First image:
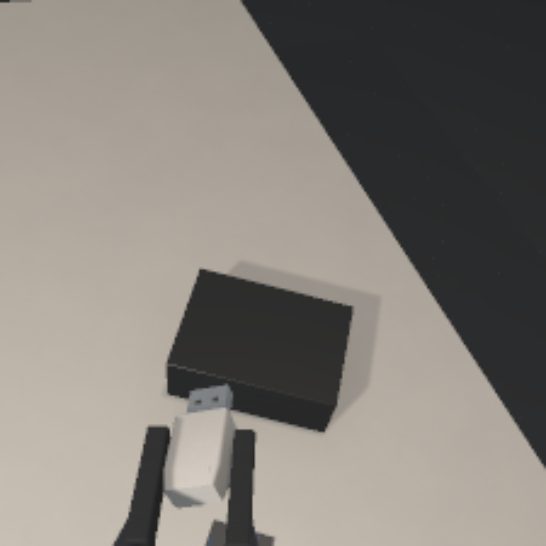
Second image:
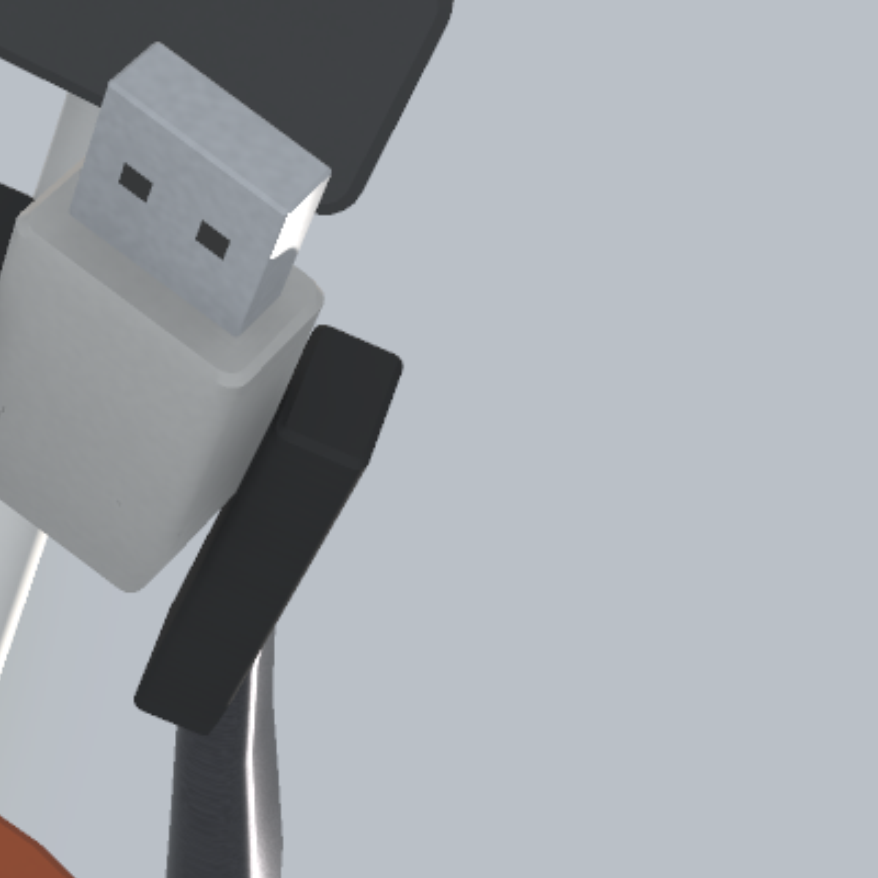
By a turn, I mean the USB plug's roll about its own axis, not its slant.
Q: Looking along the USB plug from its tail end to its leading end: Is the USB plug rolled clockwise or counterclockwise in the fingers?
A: Counterclockwise

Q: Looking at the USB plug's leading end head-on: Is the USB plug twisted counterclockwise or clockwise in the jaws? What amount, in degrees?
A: Clockwise, 18 degrees

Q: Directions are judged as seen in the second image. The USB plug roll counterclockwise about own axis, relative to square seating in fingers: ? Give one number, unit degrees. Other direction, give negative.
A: -18

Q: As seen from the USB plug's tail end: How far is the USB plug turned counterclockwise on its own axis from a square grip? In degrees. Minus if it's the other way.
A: +18

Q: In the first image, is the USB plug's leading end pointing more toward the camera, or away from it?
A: Away
